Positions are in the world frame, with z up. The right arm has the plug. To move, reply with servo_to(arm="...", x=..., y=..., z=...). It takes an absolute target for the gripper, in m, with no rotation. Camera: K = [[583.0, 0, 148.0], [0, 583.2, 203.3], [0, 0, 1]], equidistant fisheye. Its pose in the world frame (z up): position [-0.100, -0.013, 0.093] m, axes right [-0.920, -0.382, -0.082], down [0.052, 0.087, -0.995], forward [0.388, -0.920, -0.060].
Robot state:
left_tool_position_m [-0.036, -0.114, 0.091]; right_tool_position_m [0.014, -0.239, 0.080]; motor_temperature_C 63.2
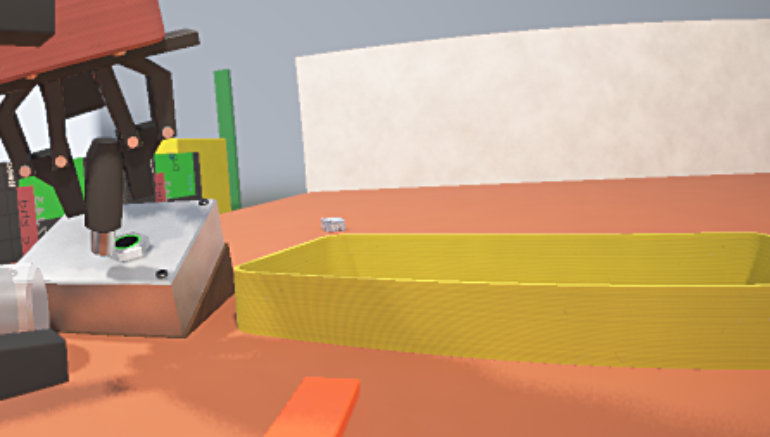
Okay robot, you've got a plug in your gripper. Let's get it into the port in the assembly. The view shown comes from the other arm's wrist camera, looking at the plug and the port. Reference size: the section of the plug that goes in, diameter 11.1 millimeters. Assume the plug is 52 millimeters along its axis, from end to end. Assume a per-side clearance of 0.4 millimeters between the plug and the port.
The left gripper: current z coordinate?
0.091 m
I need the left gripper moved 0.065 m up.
servo_to(arm="left", x=-0.036, y=-0.114, z=0.156)
